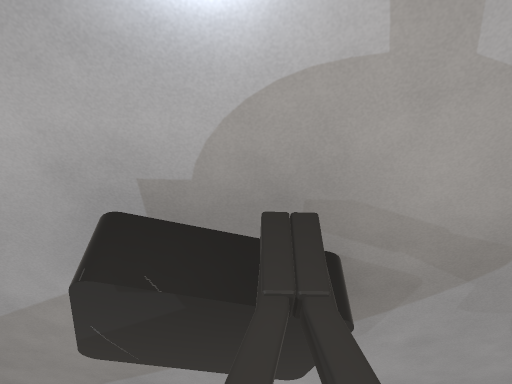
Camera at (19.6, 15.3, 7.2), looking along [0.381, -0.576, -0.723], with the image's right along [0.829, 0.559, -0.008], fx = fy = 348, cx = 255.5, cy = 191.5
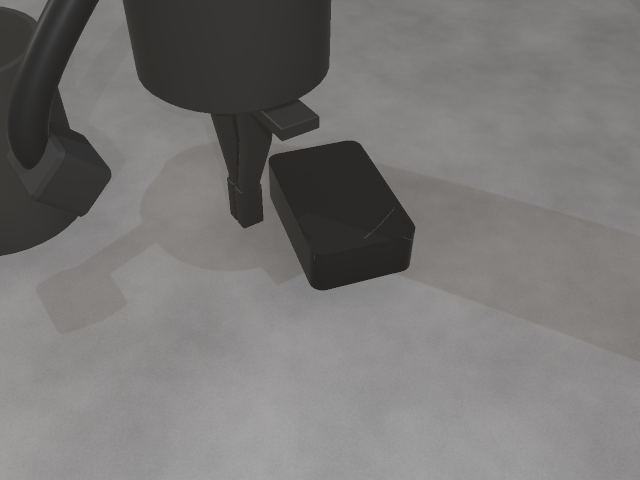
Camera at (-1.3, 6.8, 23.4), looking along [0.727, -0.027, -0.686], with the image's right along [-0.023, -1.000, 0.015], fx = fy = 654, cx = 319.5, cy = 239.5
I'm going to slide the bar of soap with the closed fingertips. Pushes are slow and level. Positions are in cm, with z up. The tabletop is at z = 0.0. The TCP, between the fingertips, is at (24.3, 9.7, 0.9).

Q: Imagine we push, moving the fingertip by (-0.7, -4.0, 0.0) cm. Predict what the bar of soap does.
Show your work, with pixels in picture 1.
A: The push goes from (288, 225) to (195, 283).
In picture 1, it goes mostly left.
The center of mass is at (211, 306). Projected to the push's height, it's at (212, 299).
The push's line passes above the center of mass.
Pushing left, above the center of mass, turns it counterclockwise.
Answer: It slides, and turns counterclockwise by about 20° (seen from above).
